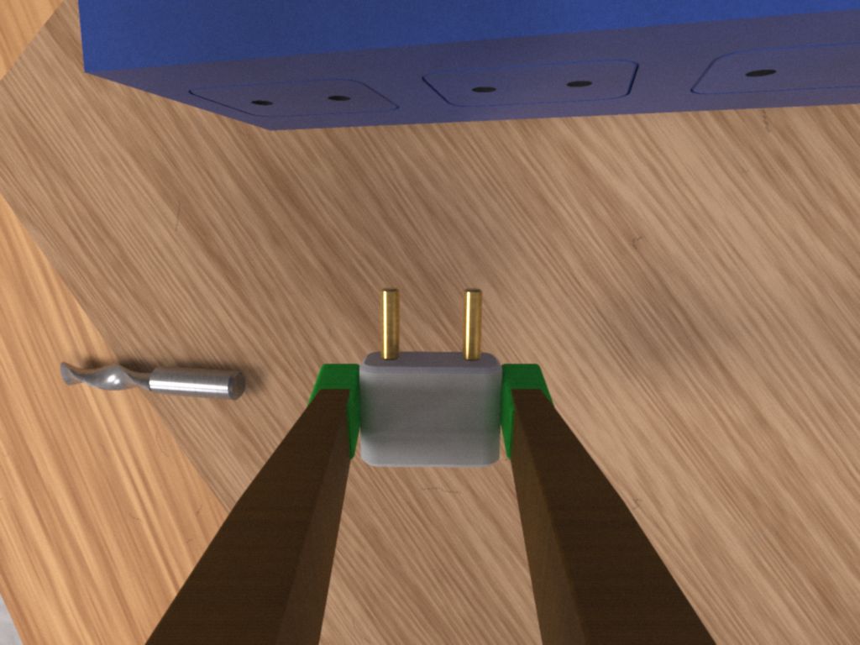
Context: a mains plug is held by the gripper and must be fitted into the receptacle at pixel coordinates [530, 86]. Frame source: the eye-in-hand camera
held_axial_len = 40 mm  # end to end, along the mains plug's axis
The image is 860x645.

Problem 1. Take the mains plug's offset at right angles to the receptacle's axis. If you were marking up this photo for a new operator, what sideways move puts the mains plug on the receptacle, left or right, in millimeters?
Right, 21 mm
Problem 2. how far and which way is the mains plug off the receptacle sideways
21 mm left
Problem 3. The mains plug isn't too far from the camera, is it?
Yes, it is.
